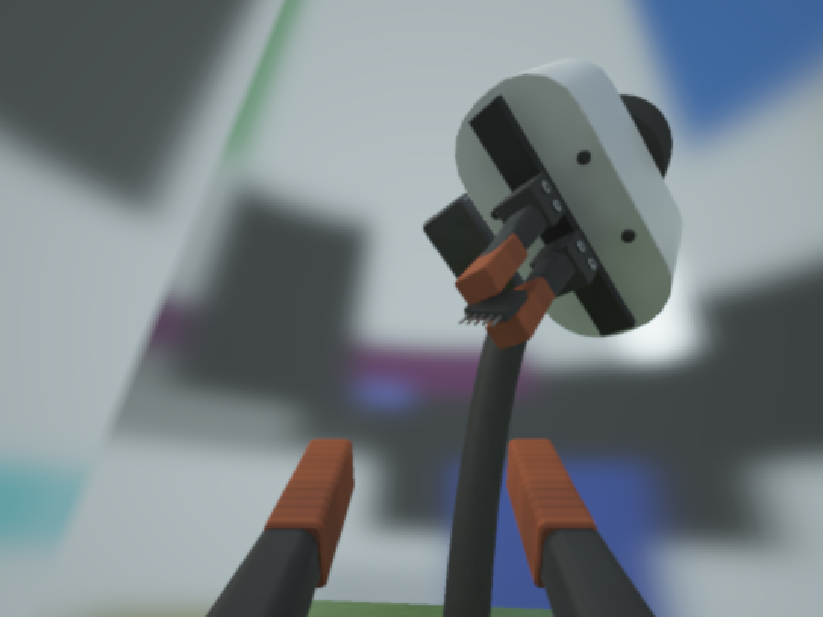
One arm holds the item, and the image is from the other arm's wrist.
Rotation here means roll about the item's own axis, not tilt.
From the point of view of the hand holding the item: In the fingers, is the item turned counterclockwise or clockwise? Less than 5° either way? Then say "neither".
counterclockwise
